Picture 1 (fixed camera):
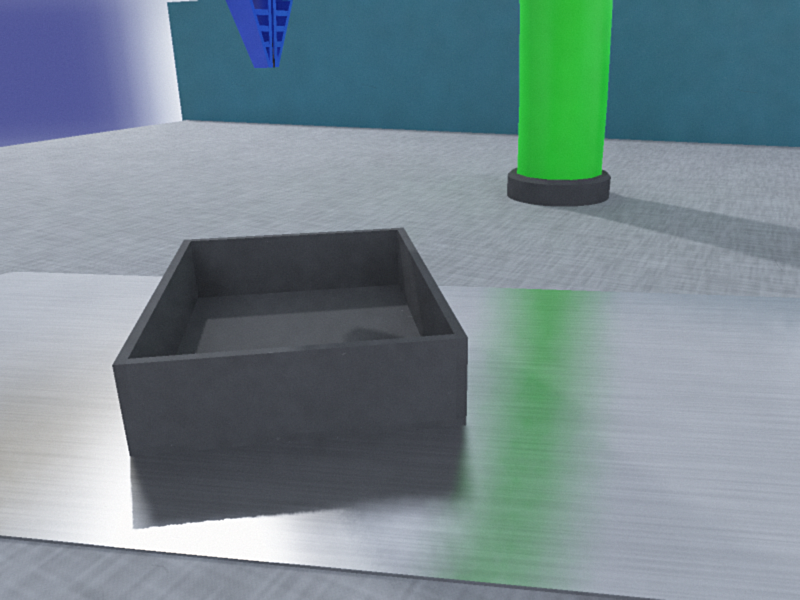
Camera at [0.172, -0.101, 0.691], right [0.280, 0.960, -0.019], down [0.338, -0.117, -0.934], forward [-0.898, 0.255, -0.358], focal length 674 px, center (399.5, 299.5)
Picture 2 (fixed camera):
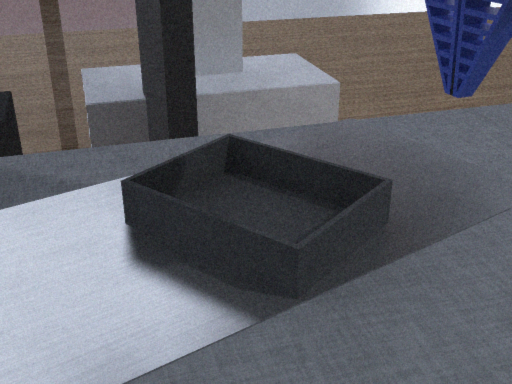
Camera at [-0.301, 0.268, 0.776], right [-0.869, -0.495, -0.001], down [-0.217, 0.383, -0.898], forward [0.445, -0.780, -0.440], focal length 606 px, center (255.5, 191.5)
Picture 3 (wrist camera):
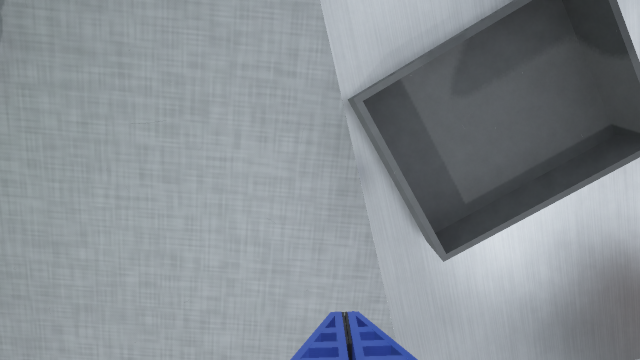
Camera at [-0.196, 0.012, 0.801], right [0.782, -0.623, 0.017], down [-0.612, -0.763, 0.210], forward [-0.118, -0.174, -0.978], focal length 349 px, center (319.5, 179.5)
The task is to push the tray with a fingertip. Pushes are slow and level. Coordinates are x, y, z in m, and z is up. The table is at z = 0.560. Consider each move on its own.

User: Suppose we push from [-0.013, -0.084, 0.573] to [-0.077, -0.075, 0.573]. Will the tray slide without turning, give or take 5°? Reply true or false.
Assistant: true

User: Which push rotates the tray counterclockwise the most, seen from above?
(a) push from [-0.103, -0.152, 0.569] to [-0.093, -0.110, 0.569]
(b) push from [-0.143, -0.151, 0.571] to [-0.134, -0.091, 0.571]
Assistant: (a)

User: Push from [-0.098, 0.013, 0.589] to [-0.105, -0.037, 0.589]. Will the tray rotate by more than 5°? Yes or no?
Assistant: No

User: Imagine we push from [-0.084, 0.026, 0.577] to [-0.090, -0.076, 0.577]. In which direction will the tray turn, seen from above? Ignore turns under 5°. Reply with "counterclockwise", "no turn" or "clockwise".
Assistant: clockwise

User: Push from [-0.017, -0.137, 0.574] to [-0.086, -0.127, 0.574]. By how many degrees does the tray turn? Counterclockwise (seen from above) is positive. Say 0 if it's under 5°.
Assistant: -22

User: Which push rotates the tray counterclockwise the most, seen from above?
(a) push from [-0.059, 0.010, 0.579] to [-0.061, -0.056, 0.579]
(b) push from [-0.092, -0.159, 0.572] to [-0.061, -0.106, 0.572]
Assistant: (b)
